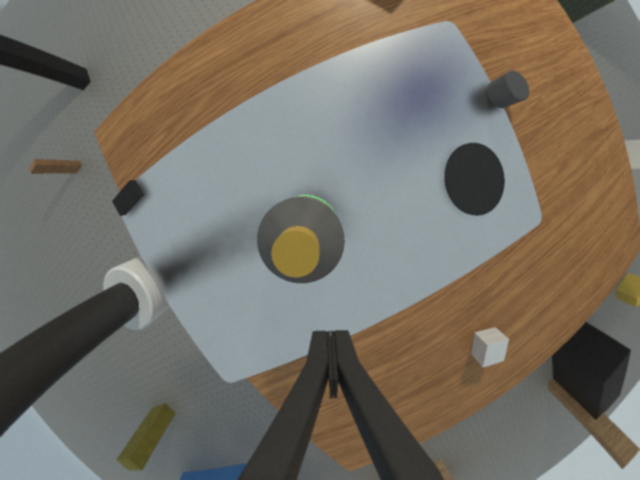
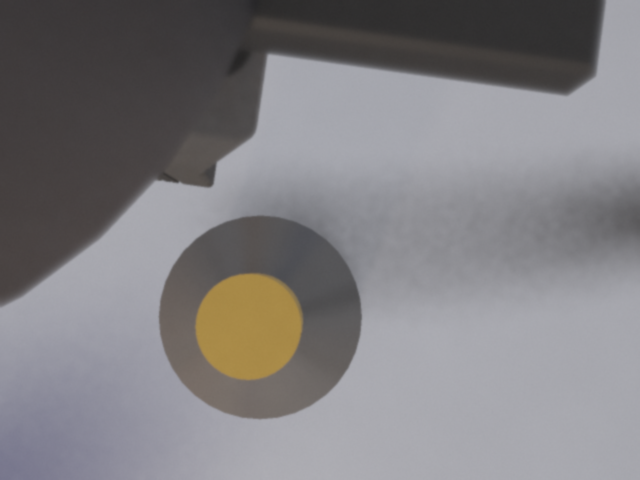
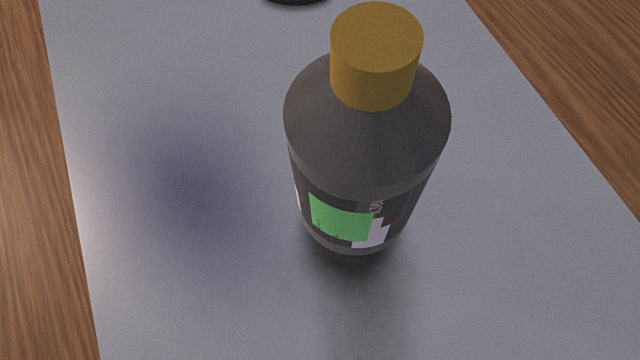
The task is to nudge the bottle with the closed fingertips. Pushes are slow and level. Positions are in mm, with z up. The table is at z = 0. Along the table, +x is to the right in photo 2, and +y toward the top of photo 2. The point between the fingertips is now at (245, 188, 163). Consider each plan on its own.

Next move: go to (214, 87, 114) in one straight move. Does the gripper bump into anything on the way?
No.

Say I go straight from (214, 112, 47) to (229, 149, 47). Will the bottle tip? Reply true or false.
false

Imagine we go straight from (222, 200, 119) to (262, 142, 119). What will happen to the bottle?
It starts to tip over.
